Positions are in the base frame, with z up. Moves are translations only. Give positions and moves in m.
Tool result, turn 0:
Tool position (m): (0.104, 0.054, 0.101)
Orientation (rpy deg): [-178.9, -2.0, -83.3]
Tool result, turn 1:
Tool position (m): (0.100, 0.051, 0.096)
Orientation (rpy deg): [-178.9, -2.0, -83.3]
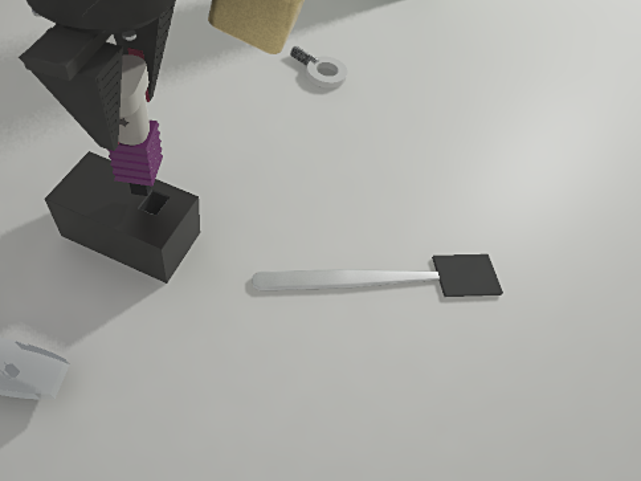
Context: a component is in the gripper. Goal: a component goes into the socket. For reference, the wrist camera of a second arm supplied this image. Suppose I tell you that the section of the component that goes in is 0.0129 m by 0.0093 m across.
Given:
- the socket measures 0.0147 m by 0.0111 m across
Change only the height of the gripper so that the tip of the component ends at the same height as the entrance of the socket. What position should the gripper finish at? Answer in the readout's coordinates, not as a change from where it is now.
(0.100, 0.051, 0.086)
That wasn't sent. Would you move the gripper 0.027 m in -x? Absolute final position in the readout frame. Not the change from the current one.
(0.073, 0.051, 0.096)
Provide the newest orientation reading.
[-178.9, -2.0, -83.3]
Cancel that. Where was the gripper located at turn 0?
(0.104, 0.054, 0.101)
